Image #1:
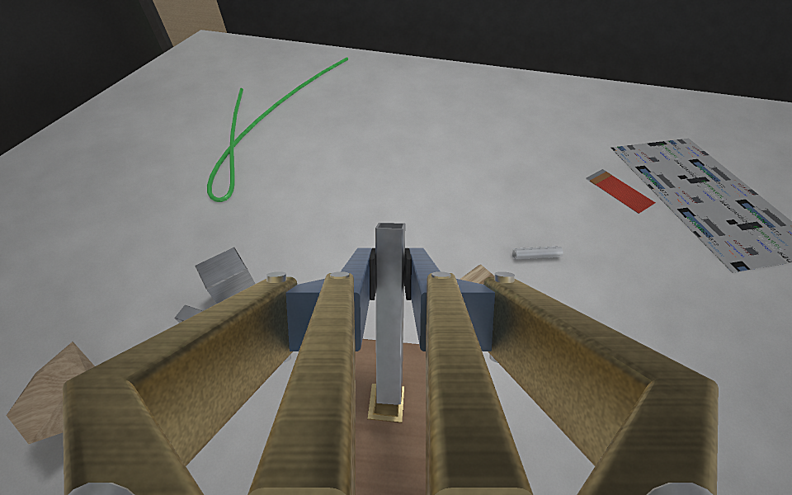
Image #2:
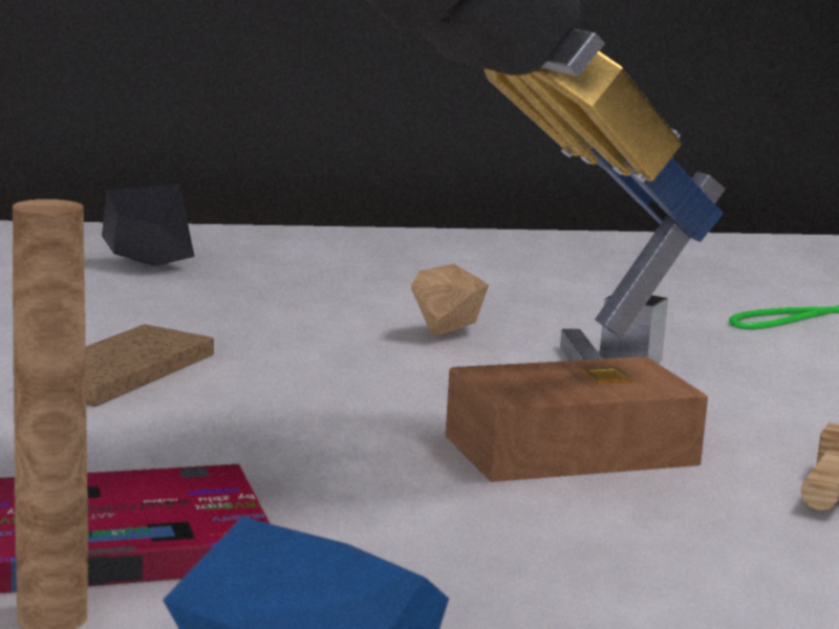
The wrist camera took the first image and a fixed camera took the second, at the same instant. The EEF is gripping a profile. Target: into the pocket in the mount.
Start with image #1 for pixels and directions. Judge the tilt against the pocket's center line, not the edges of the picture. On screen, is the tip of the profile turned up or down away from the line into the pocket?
down

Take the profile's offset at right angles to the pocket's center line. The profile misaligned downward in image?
Yes

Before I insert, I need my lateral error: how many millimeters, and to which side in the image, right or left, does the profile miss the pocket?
1 mm, right

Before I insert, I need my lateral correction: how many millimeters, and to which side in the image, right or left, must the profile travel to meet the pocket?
1 mm, left

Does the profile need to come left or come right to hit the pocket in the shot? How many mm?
Left, 1 mm

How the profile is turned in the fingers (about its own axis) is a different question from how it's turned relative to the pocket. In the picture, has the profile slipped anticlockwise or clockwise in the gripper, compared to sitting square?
clockwise
